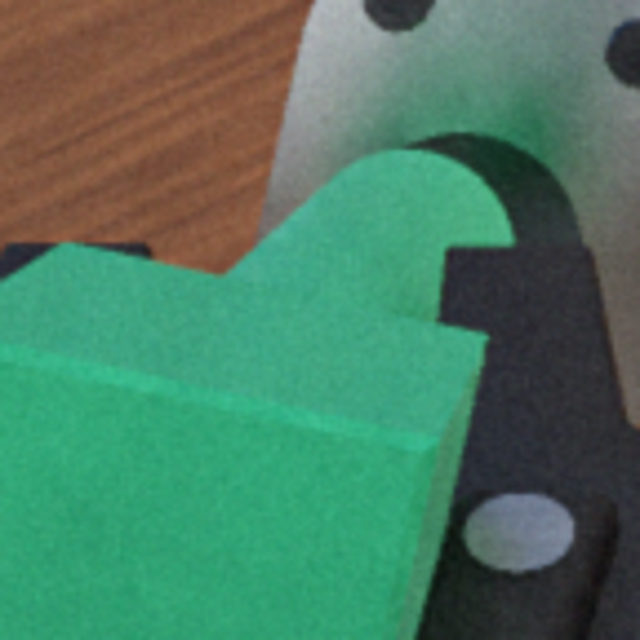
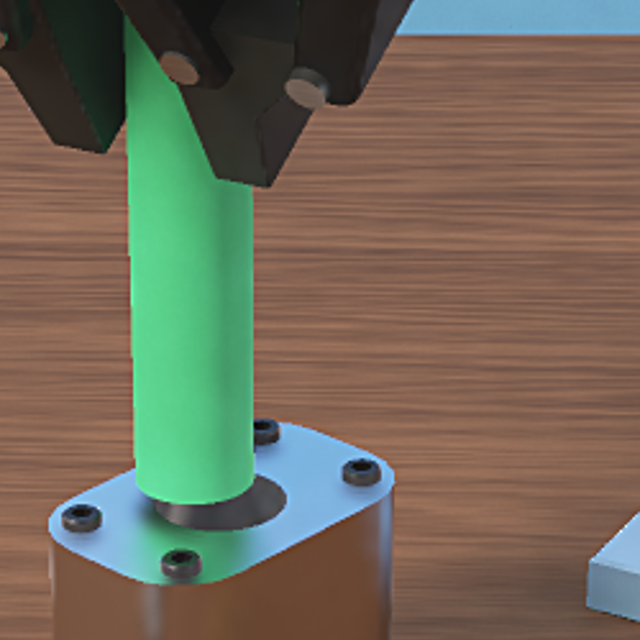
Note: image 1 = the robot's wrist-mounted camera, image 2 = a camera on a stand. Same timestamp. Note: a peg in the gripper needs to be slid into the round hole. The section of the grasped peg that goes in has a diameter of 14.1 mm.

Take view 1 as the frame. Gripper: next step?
Move the peg 3.5 mm right. Then guide it straight in.
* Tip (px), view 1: (406, 257)
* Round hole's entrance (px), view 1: (462, 251)
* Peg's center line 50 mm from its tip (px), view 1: (299, 403)
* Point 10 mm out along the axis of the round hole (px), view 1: (449, 275)
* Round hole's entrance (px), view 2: (220, 499)
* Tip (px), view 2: (194, 477)
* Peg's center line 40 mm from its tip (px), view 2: (189, 160)
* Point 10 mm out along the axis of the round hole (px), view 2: (219, 424)
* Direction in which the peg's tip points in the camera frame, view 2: [0.04, 0.86, 0.50]
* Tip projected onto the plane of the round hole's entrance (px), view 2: (194, 493)
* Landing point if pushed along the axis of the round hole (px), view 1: (409, 252)
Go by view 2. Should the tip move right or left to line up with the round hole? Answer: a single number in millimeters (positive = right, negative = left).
3.0
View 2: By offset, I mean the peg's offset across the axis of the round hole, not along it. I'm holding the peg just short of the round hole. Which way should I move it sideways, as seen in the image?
Right.
